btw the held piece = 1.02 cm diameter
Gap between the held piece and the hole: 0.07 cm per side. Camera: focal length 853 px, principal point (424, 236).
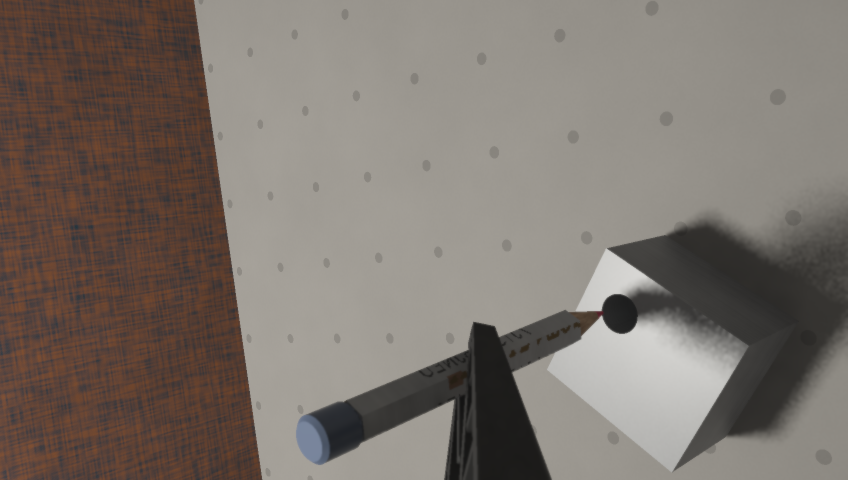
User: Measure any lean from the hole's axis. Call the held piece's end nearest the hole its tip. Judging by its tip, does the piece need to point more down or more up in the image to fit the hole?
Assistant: down

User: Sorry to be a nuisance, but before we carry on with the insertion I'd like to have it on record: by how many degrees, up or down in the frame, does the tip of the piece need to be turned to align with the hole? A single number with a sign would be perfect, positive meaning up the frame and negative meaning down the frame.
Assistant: -3°

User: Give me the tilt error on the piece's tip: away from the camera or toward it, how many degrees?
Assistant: Toward the camera, 3°

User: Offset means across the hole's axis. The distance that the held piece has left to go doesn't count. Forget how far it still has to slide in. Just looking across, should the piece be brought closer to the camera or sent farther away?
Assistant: closer

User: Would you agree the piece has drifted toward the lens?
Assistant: No

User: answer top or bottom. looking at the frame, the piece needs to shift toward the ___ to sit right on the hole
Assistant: bottom

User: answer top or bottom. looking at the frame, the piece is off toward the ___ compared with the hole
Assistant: top
